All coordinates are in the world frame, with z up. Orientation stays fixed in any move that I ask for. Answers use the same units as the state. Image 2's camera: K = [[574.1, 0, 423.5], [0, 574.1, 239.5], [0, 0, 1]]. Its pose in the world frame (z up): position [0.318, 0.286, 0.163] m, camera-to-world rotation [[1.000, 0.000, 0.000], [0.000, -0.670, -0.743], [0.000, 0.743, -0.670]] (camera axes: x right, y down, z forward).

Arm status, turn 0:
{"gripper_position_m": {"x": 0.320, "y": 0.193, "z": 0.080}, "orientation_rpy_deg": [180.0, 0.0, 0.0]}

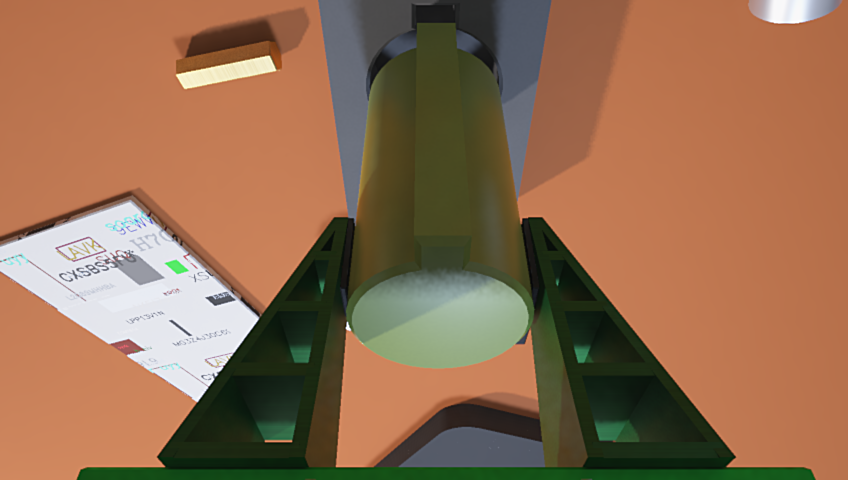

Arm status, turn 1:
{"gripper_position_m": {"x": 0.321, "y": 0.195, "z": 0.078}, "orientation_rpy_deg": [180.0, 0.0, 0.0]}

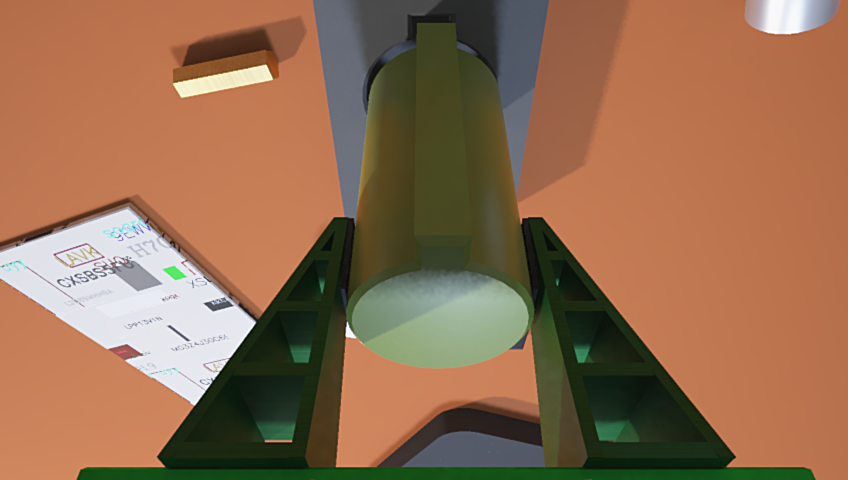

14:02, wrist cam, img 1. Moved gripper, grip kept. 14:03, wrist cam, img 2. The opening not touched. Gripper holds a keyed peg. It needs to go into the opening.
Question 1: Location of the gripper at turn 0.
{"x": 0.320, "y": 0.193, "z": 0.080}

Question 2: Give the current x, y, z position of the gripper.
{"x": 0.321, "y": 0.195, "z": 0.078}
